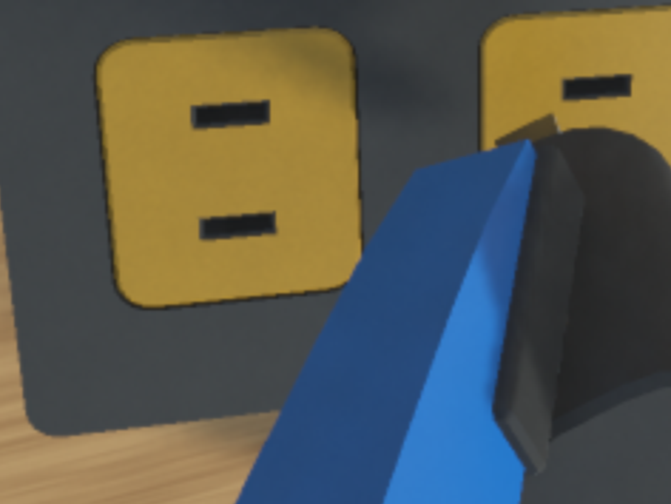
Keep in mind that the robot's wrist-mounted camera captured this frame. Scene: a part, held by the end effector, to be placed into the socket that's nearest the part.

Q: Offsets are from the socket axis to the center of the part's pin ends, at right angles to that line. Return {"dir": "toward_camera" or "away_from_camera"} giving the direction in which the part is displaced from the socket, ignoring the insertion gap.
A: {"dir": "toward_camera"}

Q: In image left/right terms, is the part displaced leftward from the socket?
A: Yes

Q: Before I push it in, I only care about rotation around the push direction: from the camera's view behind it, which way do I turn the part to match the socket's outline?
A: Clockwise
